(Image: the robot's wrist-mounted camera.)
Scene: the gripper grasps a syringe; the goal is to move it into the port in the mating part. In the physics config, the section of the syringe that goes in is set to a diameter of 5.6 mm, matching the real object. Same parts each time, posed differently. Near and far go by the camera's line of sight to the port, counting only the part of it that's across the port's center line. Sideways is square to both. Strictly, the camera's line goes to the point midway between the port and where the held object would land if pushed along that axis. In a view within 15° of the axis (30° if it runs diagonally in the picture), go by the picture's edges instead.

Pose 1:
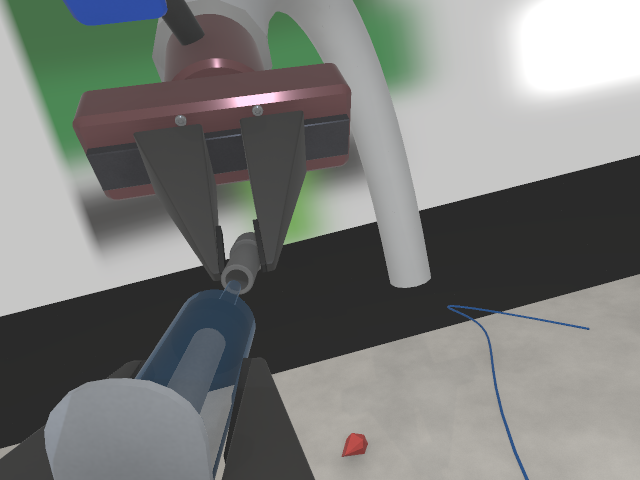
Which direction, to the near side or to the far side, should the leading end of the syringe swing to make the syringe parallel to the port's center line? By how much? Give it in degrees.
0.0°
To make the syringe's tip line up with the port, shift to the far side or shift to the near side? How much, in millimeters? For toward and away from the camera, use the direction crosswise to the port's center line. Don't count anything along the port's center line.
0.0 mm
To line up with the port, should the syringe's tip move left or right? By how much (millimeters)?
0.0 mm
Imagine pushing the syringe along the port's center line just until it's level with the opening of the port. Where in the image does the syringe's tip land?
(237, 280)
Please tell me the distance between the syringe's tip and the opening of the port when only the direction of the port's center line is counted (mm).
5.2

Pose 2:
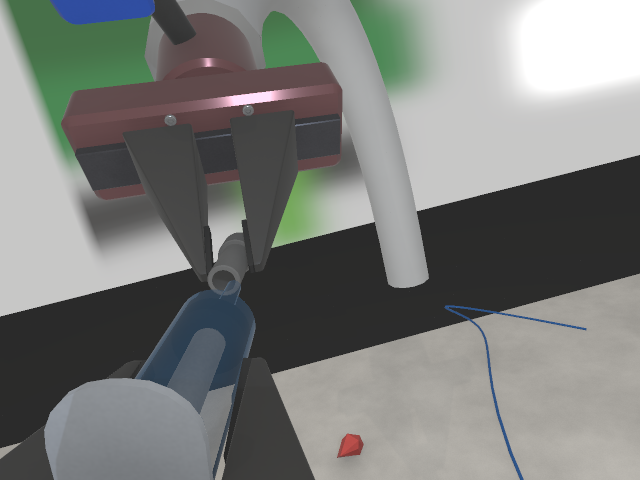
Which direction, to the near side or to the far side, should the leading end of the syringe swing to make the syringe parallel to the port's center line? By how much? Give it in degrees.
0.0°
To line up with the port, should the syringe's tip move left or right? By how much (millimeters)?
3.8 mm left
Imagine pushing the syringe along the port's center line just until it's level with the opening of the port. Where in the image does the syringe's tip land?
(236, 281)
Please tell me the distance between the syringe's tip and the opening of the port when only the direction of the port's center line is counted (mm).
4.1

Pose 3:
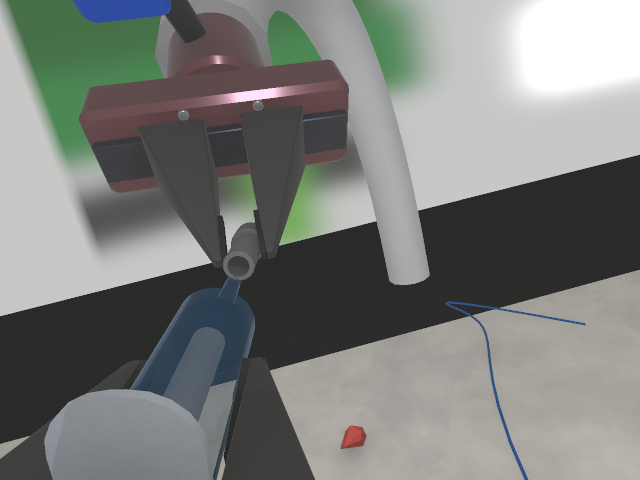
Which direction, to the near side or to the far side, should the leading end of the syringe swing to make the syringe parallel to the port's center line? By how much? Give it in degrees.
1.8° to the far side
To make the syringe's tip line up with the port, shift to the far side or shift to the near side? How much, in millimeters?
0.2 mm to the near side
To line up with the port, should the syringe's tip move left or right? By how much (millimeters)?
0.8 mm left
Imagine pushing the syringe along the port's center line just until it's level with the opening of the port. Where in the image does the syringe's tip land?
(240, 267)
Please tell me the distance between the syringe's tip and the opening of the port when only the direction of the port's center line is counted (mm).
12.3

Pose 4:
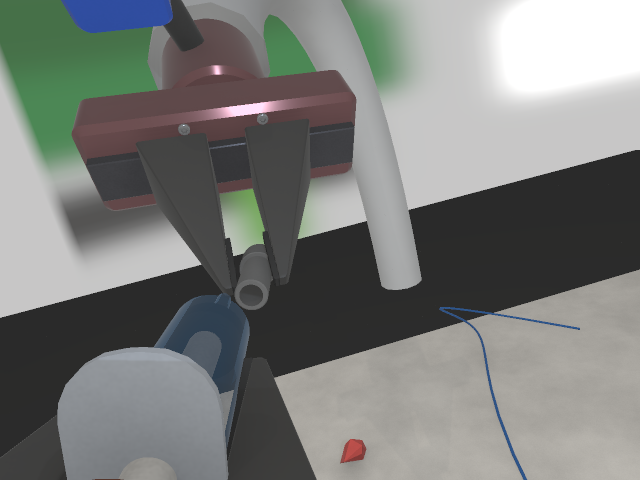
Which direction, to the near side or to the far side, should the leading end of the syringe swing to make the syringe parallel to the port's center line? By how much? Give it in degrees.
6.2° to the near side
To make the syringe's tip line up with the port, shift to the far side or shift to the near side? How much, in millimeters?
4.0 mm to the near side
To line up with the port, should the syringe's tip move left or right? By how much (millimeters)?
7.8 mm right
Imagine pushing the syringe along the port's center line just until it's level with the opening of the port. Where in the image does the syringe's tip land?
(224, 299)
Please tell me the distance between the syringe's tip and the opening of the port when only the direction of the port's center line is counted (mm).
0.4

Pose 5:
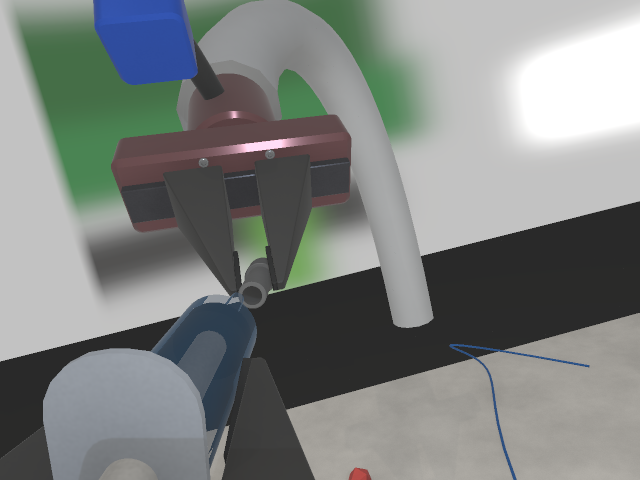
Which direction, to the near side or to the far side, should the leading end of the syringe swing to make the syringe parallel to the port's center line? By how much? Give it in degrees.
0.4° to the far side
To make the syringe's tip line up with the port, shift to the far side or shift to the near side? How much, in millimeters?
6.4 mm to the far side
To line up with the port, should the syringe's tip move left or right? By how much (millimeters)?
4.1 mm right
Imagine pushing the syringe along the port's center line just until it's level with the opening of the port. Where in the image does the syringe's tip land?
(249, 276)
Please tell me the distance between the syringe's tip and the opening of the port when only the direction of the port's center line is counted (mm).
25.1
